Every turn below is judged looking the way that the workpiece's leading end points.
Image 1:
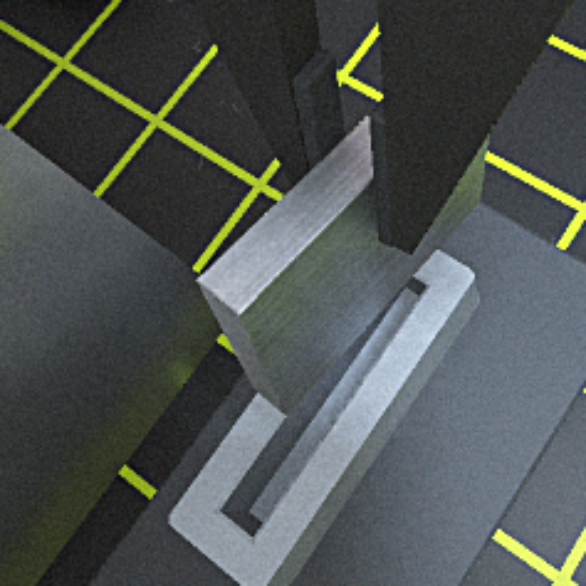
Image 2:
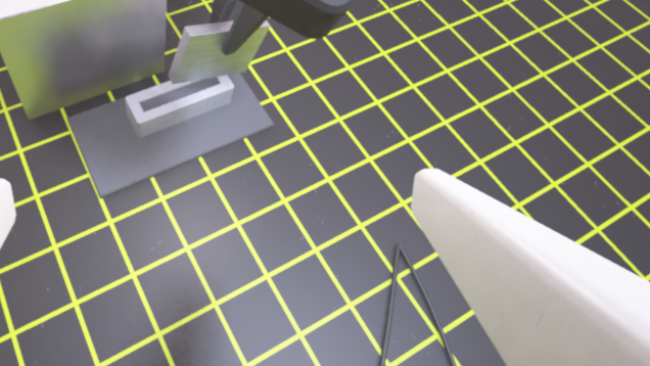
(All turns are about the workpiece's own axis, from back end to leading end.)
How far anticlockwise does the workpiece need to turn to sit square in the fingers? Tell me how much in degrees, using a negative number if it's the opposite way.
8

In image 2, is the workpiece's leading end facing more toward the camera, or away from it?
Away

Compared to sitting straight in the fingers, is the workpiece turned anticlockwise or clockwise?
Clockwise
